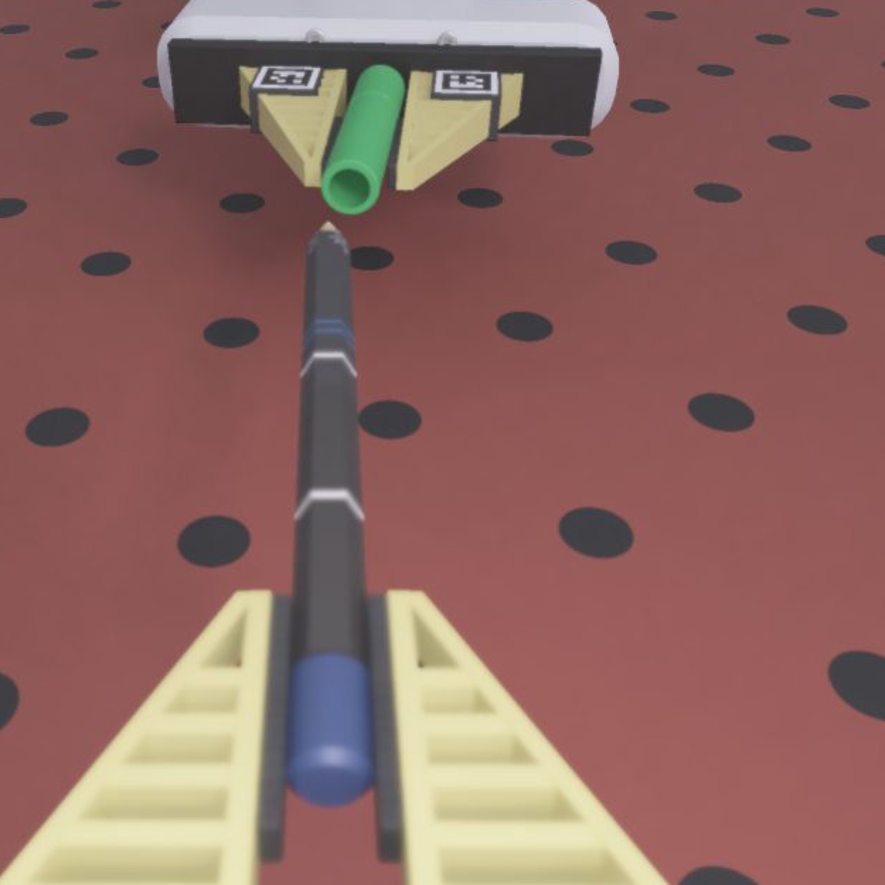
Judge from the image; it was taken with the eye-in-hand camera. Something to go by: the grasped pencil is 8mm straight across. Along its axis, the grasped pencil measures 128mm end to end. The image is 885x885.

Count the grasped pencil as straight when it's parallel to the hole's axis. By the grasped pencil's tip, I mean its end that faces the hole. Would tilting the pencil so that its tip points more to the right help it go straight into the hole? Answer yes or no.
yes
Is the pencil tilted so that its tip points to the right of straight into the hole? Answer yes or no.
no
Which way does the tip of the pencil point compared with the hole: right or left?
Left
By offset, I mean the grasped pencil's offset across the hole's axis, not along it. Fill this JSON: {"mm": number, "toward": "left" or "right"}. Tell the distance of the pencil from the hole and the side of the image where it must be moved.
{"mm": 1.9, "toward": "right"}
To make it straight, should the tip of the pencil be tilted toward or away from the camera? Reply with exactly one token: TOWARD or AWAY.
TOWARD
